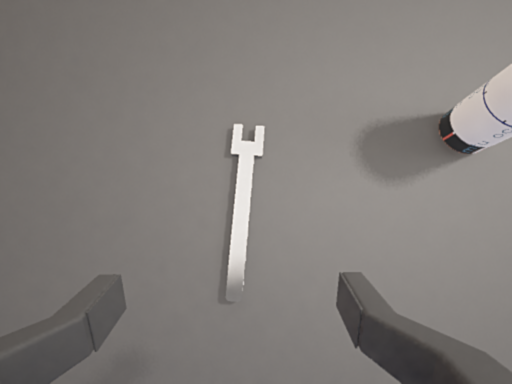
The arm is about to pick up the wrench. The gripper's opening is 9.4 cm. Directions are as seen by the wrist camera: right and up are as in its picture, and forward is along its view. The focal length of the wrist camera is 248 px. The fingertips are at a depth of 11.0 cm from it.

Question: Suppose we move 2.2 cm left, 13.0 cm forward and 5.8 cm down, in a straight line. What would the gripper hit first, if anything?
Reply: The table

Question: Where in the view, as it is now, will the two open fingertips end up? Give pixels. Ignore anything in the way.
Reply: (172, 297) and (270, 296)

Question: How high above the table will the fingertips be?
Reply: -1.2 cm

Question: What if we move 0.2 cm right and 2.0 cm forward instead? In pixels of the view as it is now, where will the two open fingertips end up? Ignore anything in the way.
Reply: (147, 276) and (327, 274)

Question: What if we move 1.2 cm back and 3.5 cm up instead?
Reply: (108, 214) and (346, 213)
